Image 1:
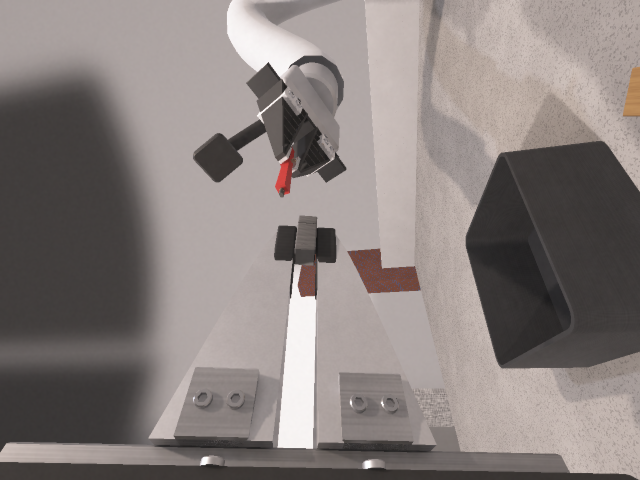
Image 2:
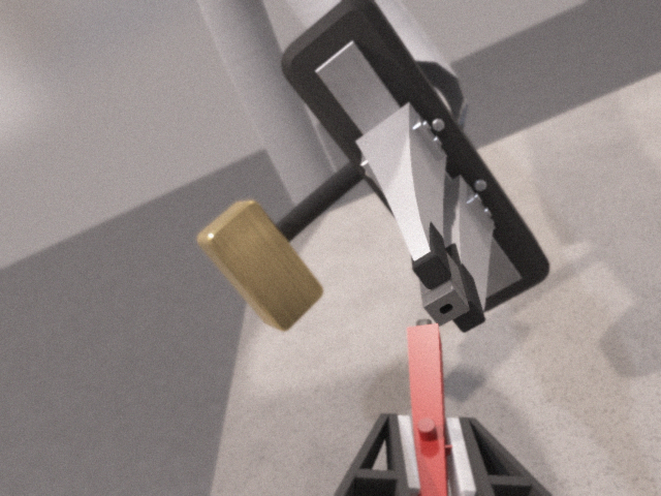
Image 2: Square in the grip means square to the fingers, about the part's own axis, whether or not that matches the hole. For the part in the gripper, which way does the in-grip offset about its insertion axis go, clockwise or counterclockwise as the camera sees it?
counterclockwise
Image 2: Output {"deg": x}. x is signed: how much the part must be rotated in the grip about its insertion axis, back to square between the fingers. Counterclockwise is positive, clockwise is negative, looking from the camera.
{"deg": -17}
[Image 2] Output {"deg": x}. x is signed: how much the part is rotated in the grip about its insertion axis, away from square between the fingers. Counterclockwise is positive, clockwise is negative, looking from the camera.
{"deg": 17}
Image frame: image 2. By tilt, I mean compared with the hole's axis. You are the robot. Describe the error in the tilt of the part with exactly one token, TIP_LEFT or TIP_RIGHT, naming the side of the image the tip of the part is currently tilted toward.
TIP_RIGHT
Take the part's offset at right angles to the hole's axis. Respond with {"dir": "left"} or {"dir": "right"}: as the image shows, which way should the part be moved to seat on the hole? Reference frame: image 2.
{"dir": "right"}
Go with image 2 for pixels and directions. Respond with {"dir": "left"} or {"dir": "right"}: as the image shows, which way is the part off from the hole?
{"dir": "left"}
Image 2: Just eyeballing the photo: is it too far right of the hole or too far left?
It's too far left.
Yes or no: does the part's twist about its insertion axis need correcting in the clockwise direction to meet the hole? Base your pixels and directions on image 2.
No
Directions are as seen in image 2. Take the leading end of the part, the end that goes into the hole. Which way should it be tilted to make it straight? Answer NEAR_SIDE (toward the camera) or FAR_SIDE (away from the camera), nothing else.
FAR_SIDE
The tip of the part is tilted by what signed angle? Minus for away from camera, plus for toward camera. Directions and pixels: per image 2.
+2°
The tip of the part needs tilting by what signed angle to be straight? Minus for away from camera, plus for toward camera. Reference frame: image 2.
-2°
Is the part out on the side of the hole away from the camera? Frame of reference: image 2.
No
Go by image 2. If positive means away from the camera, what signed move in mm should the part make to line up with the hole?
+15 mm
